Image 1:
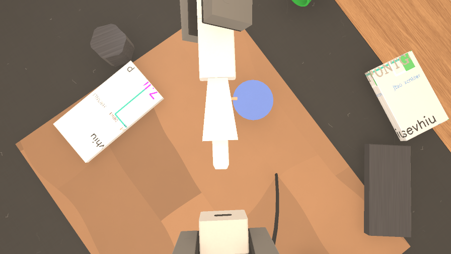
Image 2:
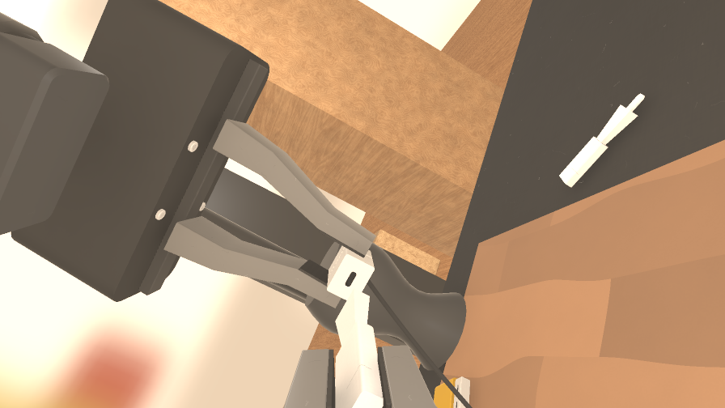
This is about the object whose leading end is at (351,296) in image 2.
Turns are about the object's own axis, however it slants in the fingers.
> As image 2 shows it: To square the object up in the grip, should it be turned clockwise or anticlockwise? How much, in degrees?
anticlockwise, 30 deg
